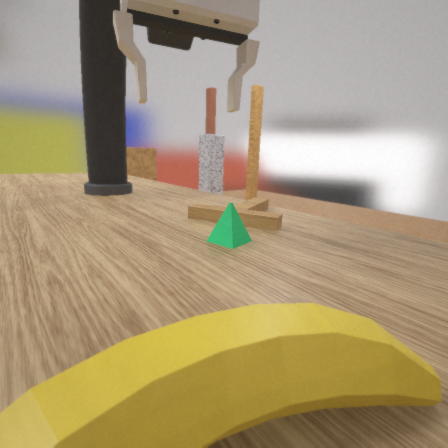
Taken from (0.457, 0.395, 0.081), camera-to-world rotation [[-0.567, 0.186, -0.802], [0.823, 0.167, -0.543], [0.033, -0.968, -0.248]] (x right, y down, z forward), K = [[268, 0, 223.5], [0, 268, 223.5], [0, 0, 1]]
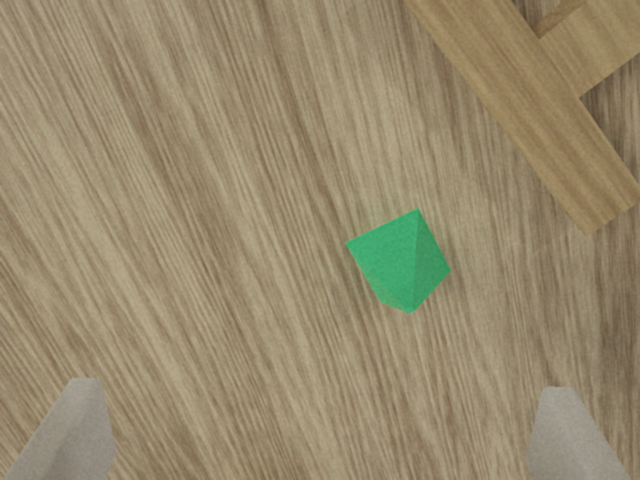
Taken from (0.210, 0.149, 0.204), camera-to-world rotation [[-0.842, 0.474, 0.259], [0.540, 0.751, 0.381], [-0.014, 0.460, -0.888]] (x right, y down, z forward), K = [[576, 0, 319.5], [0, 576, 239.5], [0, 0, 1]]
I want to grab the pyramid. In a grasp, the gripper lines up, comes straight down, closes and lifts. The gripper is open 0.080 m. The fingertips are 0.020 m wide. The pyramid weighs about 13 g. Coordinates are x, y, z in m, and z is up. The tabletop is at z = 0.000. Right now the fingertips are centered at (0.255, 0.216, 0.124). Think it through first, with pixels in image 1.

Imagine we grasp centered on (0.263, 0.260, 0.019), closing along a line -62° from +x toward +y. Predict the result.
Open fingertips: (177, 222) and (264, 227)
Their height above the table: 0.019 m
Way in: clear.
The fingers overlap it by 0.013 m from their tips.
They meet a corner or a slope.
That's too steep for friction to hold.
Answer: It slips out as the fingers close.
